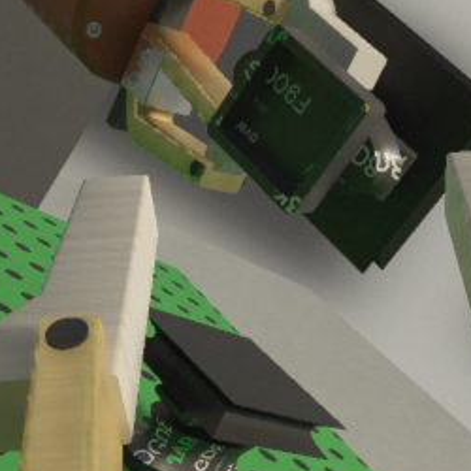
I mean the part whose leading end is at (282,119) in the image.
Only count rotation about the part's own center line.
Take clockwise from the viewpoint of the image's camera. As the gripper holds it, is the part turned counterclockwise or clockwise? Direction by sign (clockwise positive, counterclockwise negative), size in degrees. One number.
10

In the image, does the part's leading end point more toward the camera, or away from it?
Toward

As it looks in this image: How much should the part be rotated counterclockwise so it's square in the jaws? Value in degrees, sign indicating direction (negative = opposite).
10
